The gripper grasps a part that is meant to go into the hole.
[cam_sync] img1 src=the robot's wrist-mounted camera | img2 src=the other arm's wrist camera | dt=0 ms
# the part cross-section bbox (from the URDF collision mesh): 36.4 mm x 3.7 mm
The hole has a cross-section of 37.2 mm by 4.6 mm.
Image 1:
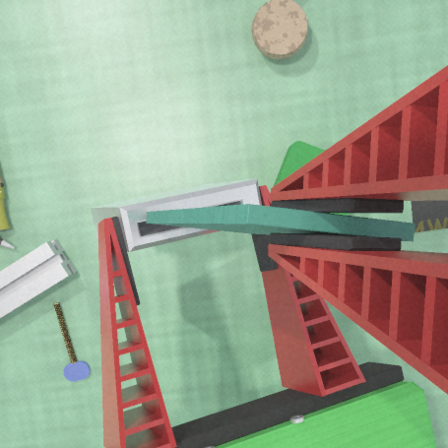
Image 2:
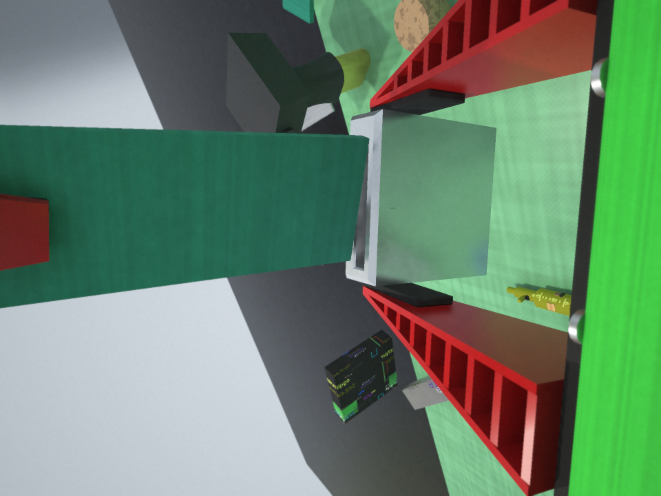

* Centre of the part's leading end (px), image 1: [200, 223]

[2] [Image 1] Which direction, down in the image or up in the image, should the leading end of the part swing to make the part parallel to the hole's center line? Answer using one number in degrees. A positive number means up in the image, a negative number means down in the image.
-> 1

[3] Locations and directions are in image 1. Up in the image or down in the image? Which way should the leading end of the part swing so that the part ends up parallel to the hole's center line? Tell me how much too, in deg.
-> 1 degree up
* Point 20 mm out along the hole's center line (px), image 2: [300, 204]

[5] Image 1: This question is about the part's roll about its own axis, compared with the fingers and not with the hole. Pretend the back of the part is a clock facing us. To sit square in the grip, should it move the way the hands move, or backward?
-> It should move backward, 4°.
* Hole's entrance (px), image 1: [192, 218]

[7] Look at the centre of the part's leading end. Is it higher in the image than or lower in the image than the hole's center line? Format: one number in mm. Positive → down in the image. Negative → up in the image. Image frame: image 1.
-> 1.5

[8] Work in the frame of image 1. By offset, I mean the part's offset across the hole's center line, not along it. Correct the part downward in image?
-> No
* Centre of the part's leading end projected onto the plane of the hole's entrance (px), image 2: [364, 201]
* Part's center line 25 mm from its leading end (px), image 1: [224, 223]
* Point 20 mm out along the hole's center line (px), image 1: [214, 218]
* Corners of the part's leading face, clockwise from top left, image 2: [362, 135], [370, 138], [351, 260], [344, 255]
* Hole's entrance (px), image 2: [360, 205]
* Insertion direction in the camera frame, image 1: [-0.37, -0.14, 0.92]
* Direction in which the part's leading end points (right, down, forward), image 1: [-0.30, -0.12, 0.95]

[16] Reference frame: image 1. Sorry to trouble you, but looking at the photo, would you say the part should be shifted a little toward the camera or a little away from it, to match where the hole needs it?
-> toward

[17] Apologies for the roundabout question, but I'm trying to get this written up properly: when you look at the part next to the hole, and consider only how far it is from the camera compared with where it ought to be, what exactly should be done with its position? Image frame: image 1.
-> Move it closer to the camera

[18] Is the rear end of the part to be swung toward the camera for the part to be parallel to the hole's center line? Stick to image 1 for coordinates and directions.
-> No
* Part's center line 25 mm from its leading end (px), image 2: [276, 205]

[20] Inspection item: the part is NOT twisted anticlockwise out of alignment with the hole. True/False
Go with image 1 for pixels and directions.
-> True

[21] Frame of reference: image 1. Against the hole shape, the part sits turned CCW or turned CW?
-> CW
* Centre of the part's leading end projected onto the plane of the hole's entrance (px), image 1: [197, 222]
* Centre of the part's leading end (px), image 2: [356, 200]

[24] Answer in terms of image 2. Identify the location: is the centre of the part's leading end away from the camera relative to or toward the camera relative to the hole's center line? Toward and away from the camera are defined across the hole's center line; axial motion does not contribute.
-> Toward

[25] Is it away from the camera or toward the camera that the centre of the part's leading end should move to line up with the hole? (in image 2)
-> Away

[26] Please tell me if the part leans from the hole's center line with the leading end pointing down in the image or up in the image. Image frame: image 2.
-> Up

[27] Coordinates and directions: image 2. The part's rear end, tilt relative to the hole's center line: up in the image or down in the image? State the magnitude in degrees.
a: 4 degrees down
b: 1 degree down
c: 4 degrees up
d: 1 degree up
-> a
